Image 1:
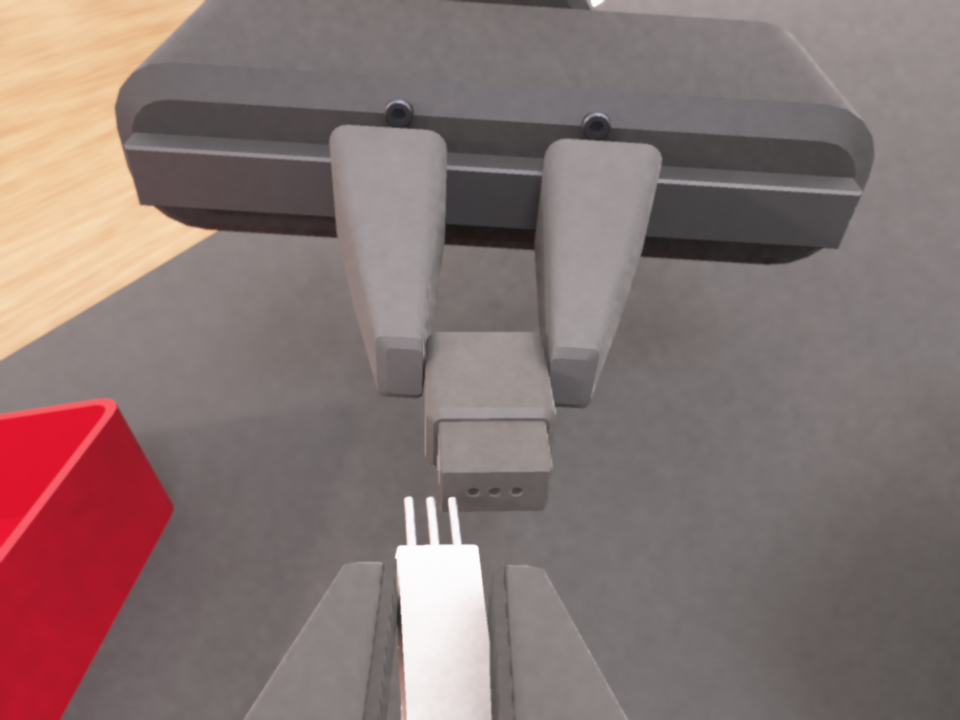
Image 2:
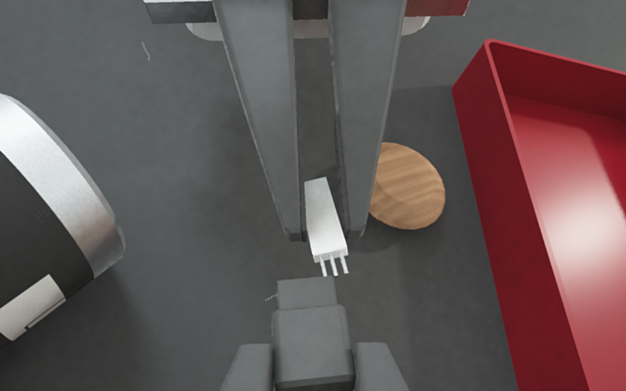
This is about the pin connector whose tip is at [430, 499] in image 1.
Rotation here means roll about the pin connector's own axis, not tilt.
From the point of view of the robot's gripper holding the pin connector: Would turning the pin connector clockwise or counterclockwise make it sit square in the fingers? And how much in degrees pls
Counterclockwise, 9 deg
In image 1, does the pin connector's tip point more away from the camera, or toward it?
Away
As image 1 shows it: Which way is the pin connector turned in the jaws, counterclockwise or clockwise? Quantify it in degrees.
Clockwise, 9 deg
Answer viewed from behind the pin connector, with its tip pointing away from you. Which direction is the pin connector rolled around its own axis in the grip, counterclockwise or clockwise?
Clockwise
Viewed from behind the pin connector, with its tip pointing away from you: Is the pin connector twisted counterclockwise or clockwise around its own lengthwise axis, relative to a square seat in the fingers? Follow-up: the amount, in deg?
Clockwise, 9 deg
